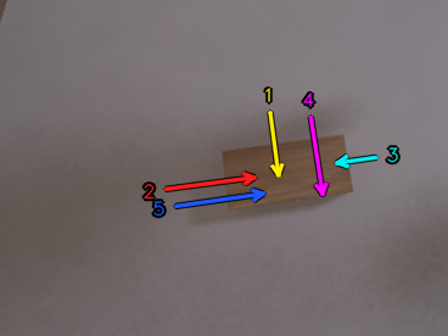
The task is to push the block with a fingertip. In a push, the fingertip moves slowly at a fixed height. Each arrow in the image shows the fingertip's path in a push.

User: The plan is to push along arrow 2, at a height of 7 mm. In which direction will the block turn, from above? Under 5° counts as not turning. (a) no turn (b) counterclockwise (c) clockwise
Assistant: a
